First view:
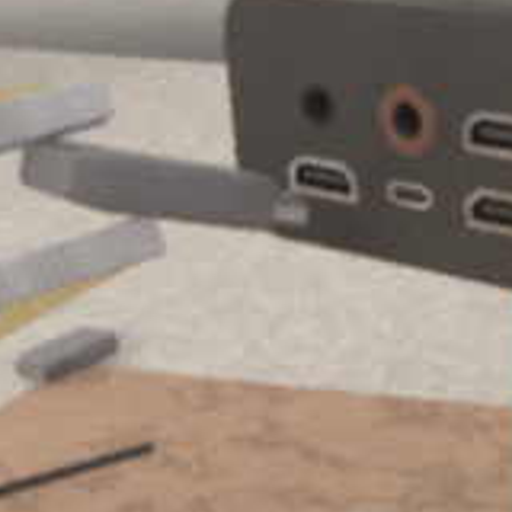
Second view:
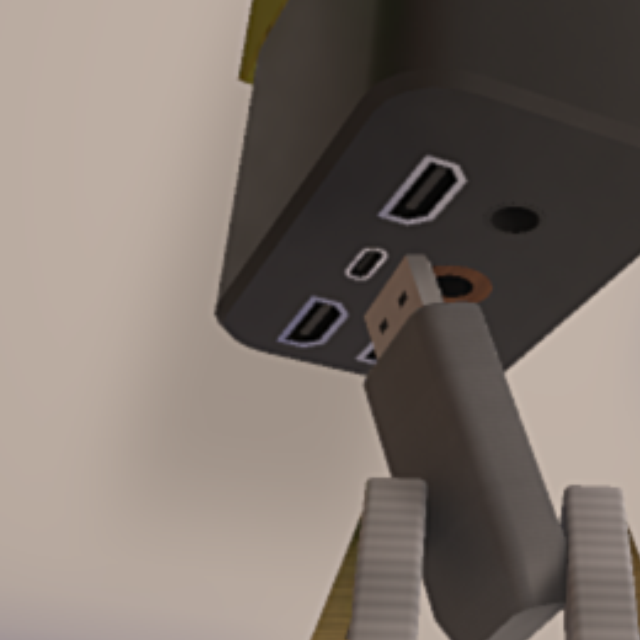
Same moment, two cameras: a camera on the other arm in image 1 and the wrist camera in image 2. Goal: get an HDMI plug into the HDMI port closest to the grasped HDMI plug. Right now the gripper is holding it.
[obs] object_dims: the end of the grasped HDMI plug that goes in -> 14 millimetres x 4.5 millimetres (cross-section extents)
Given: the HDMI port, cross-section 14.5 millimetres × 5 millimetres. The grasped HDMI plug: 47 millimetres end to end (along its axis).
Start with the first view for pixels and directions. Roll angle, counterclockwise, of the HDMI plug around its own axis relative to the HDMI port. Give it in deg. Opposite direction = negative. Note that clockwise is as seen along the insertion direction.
-1

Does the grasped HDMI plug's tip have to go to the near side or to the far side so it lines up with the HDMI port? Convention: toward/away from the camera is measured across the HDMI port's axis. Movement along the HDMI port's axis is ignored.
Far side

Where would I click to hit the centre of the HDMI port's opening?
(322,178)

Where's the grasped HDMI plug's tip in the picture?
(283,204)

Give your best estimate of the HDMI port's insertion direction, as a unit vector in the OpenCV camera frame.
[0.55, -0.34, 0.77]

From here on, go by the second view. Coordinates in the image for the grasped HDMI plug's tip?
(399,284)

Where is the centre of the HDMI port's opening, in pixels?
(425,193)

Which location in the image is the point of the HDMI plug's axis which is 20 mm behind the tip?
(445,420)

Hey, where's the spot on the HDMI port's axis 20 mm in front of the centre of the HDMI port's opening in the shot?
(415,325)

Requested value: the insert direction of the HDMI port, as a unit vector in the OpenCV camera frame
[0.00, -0.82, 0.57]

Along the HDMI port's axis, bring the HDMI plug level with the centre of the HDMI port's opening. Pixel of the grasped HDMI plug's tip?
(406,199)

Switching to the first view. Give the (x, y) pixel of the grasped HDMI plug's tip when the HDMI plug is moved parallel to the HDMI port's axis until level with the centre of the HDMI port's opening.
(333,188)
